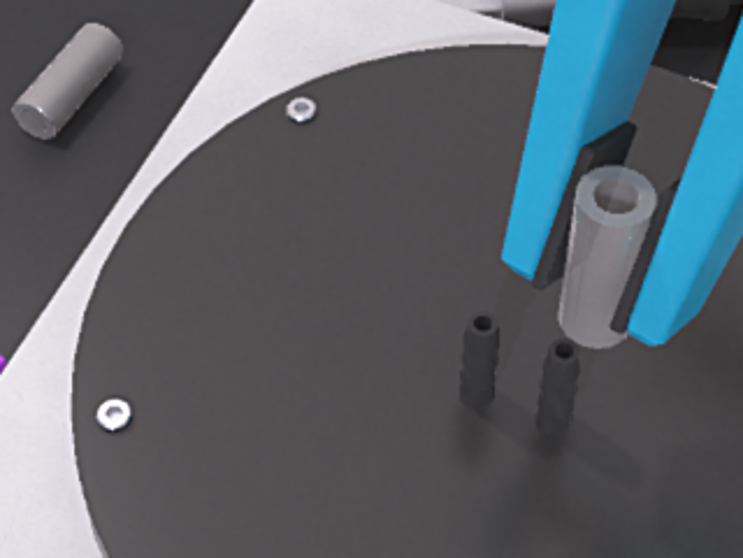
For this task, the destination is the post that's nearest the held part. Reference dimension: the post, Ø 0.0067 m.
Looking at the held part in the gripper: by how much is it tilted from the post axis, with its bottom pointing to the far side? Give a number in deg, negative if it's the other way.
0.0
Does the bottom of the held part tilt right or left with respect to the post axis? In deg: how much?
0.0°
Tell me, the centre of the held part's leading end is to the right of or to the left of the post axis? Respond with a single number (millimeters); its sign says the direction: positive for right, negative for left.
4.3
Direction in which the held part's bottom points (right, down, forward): [-0.07, 0.66, 0.75]
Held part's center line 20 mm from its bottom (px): [608, 243]
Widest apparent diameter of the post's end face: 31 px
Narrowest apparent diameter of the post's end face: 25 px
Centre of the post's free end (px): [564, 350]
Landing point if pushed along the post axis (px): [588, 356]
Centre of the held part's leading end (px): [595, 319]
